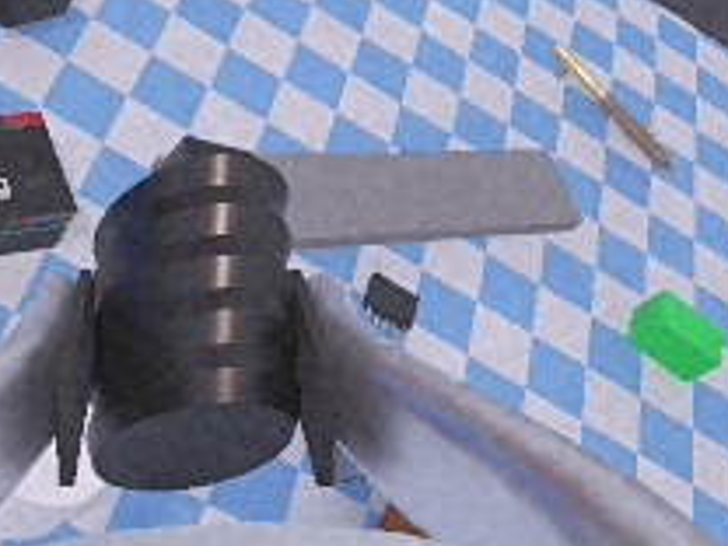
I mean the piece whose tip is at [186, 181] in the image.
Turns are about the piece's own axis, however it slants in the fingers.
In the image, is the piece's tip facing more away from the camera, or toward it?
away
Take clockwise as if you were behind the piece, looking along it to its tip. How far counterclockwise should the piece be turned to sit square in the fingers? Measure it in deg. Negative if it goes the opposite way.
+24
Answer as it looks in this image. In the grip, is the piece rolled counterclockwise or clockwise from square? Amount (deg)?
clockwise, 24°
